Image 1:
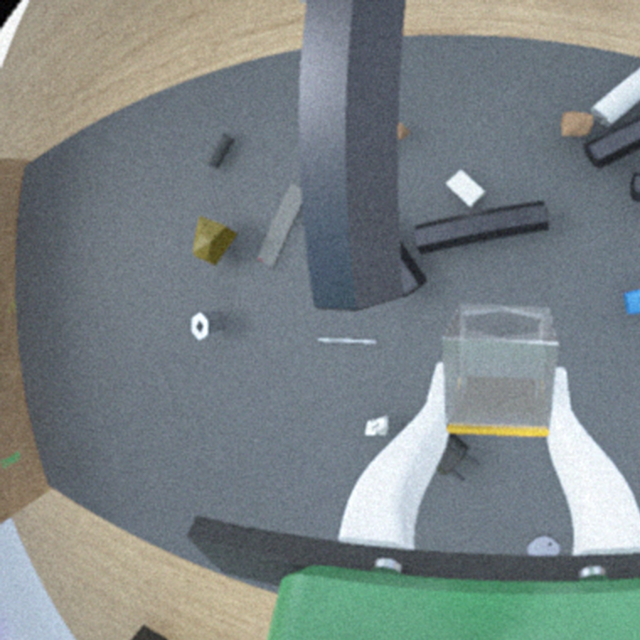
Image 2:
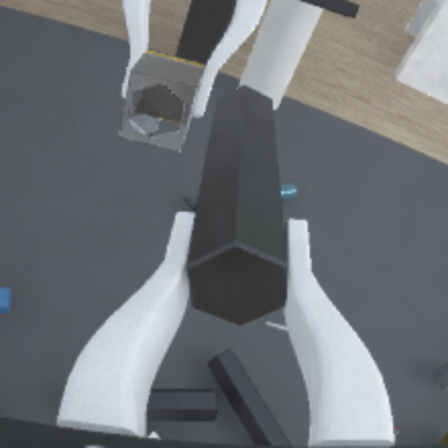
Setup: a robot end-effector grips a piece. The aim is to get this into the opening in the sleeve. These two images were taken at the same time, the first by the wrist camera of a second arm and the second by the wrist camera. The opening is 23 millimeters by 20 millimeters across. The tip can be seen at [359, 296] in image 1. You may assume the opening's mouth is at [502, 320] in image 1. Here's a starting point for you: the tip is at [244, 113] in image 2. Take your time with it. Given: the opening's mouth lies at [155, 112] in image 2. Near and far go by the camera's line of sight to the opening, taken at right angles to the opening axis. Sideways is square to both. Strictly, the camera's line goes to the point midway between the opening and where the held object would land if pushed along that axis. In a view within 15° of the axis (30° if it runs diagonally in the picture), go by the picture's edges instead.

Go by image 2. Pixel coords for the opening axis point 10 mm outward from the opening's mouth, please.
[150, 123]

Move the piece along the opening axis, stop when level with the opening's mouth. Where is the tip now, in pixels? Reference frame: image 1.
[362, 334]

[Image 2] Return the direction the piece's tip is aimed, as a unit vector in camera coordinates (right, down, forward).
[-0.07, -0.60, 0.80]

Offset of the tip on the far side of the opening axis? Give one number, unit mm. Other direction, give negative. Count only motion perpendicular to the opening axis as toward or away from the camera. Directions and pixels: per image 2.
-15

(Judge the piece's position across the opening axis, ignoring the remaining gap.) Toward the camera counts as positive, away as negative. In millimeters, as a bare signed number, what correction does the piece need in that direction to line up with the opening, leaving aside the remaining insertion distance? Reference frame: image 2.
-15

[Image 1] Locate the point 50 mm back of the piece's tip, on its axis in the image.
[352, 70]

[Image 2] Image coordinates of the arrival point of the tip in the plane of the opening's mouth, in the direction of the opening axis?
[246, 103]

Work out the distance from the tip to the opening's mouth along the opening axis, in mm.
9 mm

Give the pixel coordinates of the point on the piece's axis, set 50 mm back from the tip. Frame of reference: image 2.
[241, 181]

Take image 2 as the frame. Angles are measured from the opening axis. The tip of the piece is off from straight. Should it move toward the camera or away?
toward

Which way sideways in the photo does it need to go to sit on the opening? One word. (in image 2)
left

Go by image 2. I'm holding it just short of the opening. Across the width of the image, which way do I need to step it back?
To the left.

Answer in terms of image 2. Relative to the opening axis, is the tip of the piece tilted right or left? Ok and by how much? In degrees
Left, 1°

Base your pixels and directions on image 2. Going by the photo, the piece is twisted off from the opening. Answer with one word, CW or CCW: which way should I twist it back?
CW

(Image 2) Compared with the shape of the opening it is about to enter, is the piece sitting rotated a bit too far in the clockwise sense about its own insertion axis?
No

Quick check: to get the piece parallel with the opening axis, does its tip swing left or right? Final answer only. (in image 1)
Left

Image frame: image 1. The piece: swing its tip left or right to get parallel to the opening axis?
Left
